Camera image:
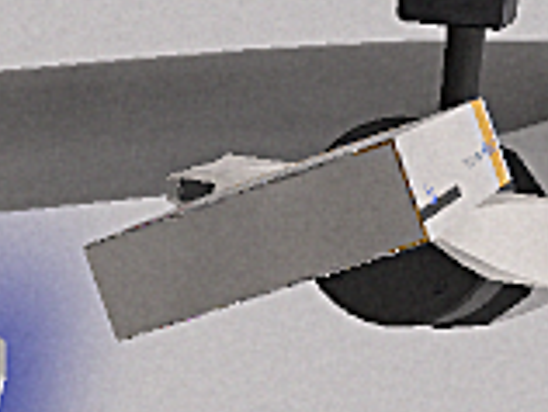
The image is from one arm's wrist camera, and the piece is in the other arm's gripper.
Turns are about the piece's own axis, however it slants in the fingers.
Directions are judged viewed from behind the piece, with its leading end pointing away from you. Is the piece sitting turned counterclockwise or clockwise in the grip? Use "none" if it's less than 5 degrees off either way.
clockwise
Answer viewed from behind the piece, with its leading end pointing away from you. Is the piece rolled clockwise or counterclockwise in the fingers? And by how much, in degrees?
clockwise, 26 degrees
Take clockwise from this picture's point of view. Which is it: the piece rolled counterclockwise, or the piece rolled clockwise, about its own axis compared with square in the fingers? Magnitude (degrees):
counterclockwise, 26 degrees
